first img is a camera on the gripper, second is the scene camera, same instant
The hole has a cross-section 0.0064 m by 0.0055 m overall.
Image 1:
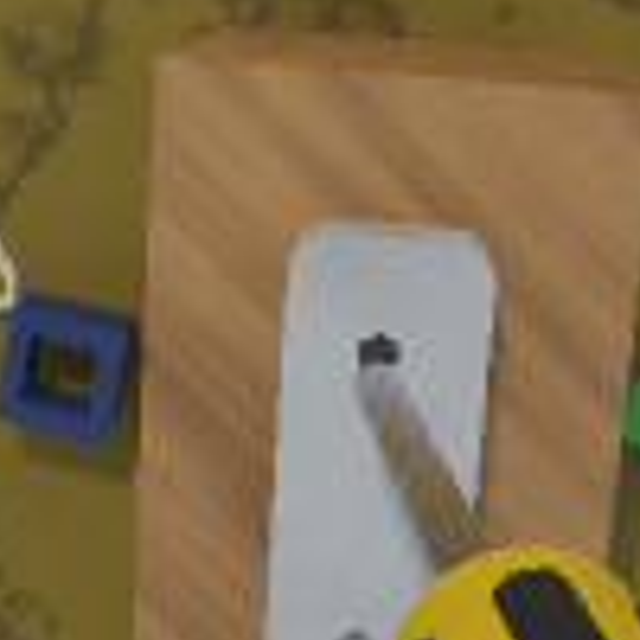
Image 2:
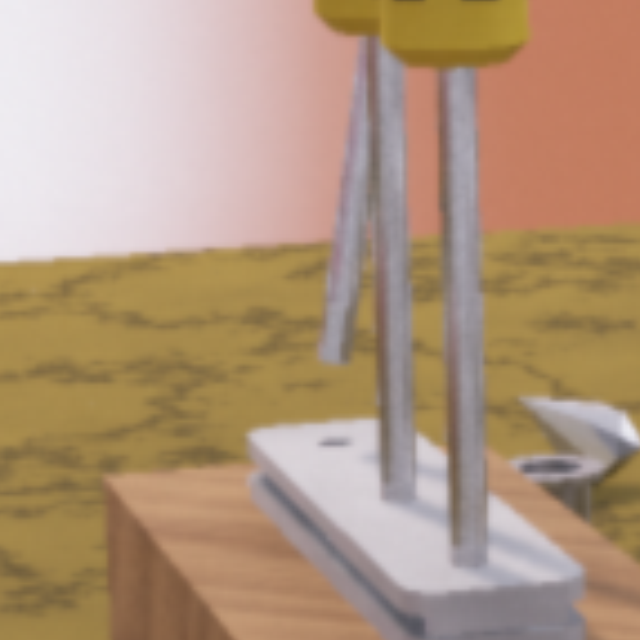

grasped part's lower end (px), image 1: (375, 382)
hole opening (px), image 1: (378, 355)
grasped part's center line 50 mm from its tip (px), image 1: (445, 523)
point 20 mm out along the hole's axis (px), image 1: (373, 397)
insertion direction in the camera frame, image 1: [0.03, -0.27, 0.96]
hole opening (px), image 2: (336, 442)
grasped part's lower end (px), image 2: (333, 361)
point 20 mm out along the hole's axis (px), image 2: (332, 324)
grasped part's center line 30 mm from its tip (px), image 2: (357, 183)
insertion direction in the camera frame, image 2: [0.02, 0.98, 0.17]
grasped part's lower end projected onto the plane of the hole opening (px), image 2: (336, 442)
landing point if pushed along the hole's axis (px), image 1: (378, 355)
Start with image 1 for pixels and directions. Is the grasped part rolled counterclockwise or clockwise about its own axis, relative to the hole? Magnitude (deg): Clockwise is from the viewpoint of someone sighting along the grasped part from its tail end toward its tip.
Hard to tell from this view: somewhere between 22.0° clockwise and 14.0° counterclockwise. I'd look again from closer, or from another side.
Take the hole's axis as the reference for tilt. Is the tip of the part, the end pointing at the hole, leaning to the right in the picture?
No
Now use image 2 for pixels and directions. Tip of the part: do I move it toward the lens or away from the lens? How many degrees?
Away from the lens, 2.5°
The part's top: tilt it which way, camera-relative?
Toward the camera.
